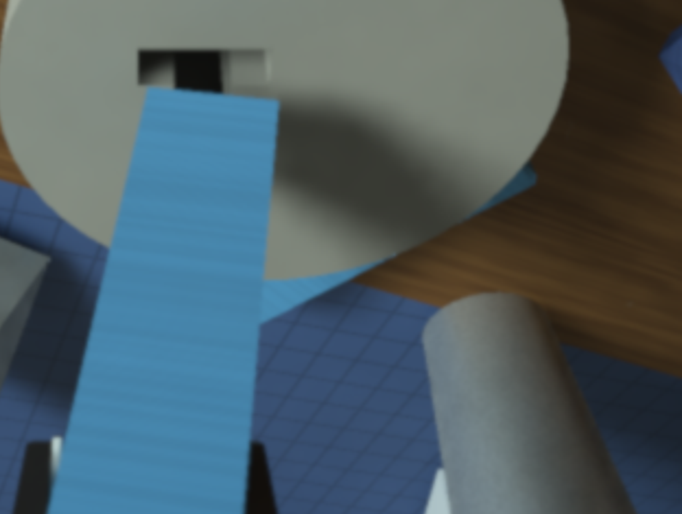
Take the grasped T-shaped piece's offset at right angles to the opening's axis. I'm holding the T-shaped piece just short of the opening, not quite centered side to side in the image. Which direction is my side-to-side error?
Rightward.
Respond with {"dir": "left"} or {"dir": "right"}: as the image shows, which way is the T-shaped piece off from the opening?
{"dir": "right"}
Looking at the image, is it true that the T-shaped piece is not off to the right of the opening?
No
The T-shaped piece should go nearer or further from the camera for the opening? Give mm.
Further, 0.9 mm.
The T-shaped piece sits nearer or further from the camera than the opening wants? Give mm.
Nearer, 0.9 mm.
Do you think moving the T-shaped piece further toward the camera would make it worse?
Yes
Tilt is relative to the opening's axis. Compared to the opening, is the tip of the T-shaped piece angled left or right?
Right.
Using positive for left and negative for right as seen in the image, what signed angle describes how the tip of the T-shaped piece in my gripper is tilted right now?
-9°
